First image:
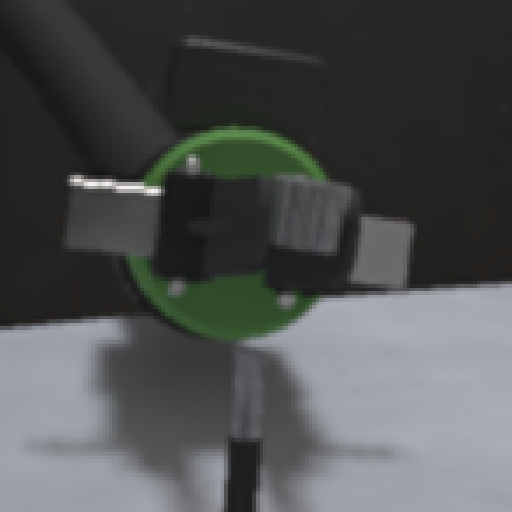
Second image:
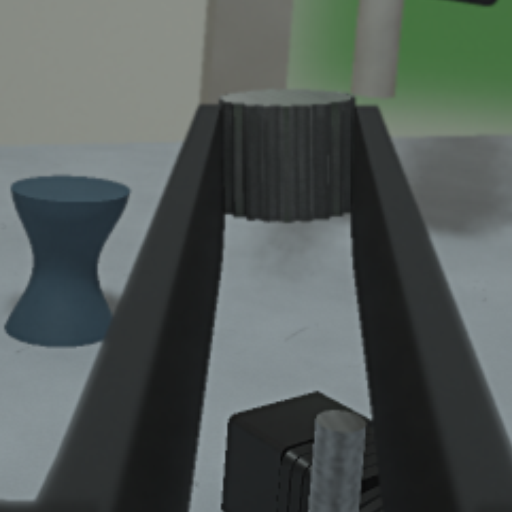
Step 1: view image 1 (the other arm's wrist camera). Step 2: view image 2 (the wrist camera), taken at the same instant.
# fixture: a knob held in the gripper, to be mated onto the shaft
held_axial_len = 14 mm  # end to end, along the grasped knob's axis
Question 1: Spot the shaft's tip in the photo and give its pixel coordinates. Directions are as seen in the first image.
(251, 350)

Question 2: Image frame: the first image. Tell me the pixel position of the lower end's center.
(301, 245)

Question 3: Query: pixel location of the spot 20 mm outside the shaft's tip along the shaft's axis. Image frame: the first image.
(257, 262)

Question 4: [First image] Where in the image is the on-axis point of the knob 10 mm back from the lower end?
(308, 200)

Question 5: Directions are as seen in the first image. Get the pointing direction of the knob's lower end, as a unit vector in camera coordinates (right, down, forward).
[-0.17, 0.94, 0.28]

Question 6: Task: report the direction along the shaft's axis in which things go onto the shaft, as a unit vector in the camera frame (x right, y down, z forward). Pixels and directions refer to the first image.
[-0.08, 0.95, 0.30]

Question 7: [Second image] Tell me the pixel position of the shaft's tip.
(341, 421)

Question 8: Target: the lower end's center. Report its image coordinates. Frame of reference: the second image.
(288, 206)

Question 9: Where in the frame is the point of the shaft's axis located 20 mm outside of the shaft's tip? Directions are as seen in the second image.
(354, 261)

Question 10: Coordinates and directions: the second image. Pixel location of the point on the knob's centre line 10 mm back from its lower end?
(287, 128)

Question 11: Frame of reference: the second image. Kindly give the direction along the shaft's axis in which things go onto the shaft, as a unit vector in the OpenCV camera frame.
[-0.08, 1.00, 0.03]

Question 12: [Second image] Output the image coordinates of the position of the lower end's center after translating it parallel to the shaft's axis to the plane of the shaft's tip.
(272, 399)

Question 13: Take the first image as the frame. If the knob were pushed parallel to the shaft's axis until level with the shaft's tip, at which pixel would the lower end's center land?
(292, 356)

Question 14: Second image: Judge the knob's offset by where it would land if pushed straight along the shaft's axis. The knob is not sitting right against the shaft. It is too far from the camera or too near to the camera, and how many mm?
Too far from the camera, by 4 mm.

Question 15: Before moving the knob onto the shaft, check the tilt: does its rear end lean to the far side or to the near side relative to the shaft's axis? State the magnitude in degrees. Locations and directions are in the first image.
1° to the far side
